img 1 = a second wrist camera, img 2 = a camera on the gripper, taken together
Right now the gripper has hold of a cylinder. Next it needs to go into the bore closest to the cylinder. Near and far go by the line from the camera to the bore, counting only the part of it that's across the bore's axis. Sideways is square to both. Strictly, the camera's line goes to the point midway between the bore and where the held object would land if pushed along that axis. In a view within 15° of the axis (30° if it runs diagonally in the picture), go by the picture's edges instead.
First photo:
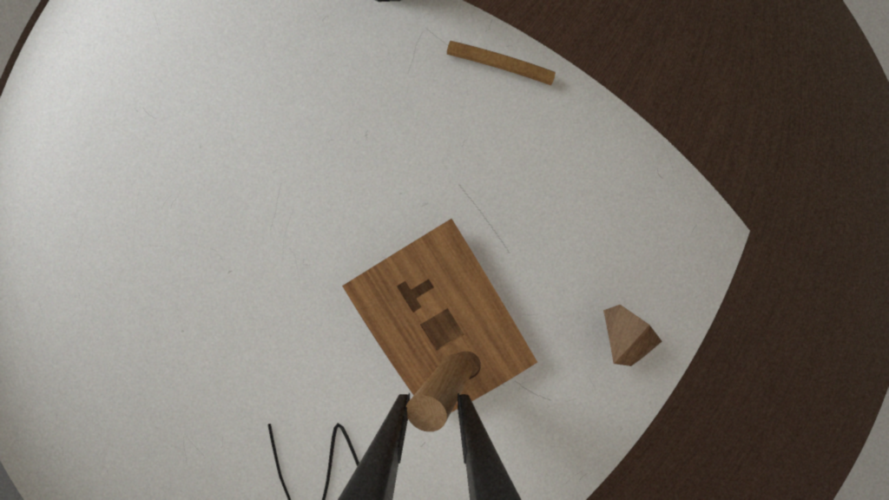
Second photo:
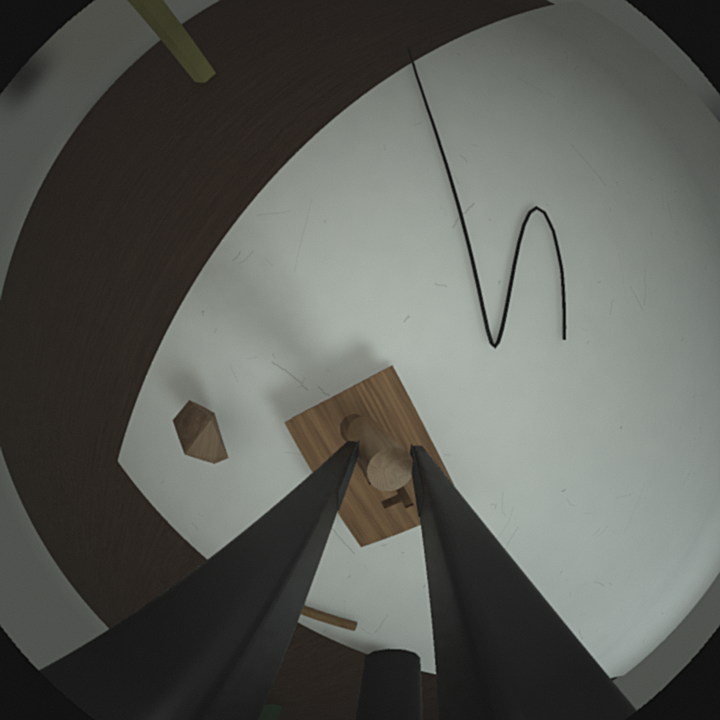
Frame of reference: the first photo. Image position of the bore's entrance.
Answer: (465, 365)
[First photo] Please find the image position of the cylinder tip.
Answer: (456, 368)
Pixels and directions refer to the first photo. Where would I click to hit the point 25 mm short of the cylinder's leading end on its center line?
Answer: (444, 386)
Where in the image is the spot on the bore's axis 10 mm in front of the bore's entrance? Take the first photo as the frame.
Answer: (466, 372)
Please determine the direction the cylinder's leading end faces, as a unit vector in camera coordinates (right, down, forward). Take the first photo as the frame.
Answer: [0.27, -0.01, 0.96]
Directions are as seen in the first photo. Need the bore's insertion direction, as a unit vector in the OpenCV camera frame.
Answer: [0.00, 0.00, 1.00]
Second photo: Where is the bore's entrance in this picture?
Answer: (355, 429)
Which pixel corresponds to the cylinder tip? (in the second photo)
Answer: (363, 431)
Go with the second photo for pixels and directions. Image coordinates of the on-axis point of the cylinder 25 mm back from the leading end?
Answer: (374, 446)
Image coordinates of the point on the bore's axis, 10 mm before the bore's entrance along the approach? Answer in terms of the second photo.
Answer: (352, 434)
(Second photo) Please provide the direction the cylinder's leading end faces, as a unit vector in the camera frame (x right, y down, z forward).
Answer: [-0.17, -0.01, 0.99]
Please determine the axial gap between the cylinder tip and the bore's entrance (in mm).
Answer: 3.5 mm
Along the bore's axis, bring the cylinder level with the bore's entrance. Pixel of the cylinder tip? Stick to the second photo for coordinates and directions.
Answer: (364, 429)
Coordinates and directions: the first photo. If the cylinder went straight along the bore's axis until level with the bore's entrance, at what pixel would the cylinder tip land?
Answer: (455, 366)
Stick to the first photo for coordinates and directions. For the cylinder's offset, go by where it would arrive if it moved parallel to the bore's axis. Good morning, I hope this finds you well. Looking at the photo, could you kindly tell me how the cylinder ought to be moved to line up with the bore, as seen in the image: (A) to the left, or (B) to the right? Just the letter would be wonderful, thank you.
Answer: B
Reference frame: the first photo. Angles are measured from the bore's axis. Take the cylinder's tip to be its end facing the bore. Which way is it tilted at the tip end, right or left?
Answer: right
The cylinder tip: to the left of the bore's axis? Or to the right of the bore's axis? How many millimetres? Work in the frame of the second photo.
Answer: right, 4.8 mm
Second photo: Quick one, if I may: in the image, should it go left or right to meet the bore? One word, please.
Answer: left
